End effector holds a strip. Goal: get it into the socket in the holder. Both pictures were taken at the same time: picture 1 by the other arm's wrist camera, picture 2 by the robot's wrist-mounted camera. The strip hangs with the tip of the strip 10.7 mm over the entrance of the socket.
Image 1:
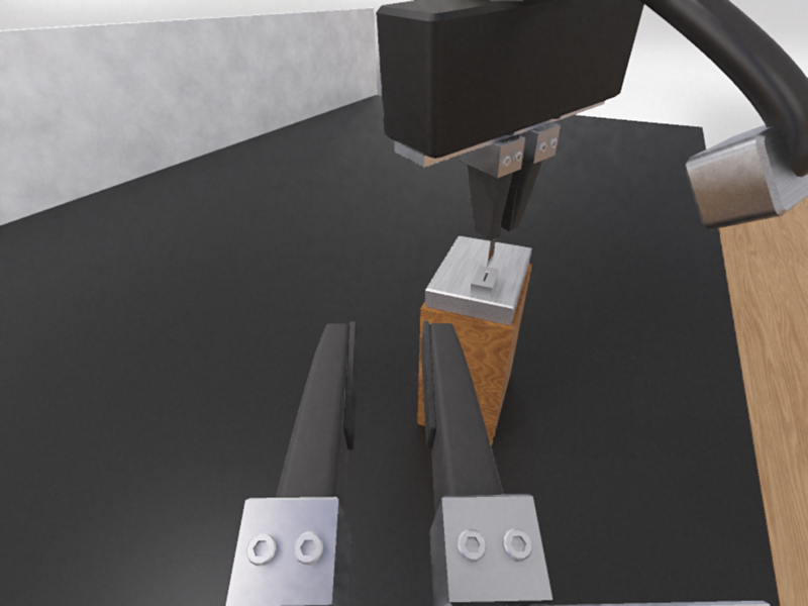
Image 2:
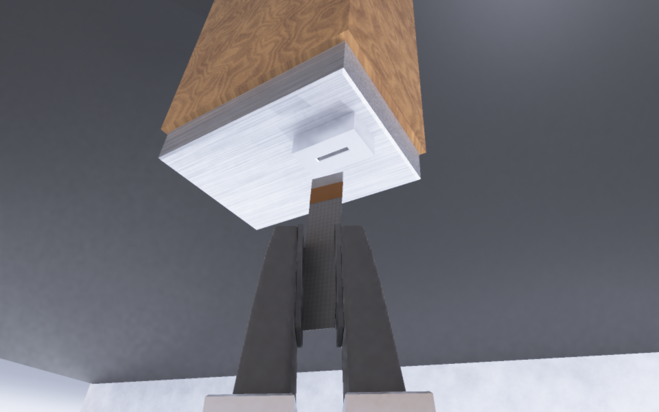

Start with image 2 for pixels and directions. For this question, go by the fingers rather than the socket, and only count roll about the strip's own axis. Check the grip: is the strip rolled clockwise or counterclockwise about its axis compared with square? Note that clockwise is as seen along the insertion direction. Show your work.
Across its tip, its midline runs from (312,179) to (343,171)
Square in the fingers, that would run from (310,174) to (344,177)
So it's rolled about 27° counterclockwise
So: Counterclockwise

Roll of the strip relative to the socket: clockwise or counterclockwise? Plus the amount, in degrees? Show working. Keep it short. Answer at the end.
Across its tip, its midline runs from (312,179) to (343,171)
Matched to the socket, that would run from (313,181) to (342,170)
So it's rolled about 7° clockwise
So: Clockwise, 7°

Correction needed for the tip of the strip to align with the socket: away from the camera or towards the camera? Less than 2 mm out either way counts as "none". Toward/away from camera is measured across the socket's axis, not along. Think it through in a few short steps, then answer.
Image 2: tip at (327,175), socket at (332,154)
Image 1: tip at (490,263), socket at (485,276)
Let g be the gap along the axis, d the offset away from image 2's camera, and s the offset to the right in image 2
s ≈ -1.0 mm
In image 2 it looks 6.9 mm out along the axis: 0.74 g + 0.67 d = 6.9
In image 1 it looks 1.8 mm across the axis (right is positive): -0.72 d - 0.7 s = 1.8
Solving: g = 10.7 mm, d = -1.5 mm
So: none
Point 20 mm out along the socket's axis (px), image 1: (489,250)
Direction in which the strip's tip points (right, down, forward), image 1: [0.01, 0.81, 0.58]
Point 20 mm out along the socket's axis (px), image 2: (328,202)
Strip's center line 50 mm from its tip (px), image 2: (315,327)
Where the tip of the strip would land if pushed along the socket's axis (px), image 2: (329,151)
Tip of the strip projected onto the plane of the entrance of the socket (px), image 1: (488,276)
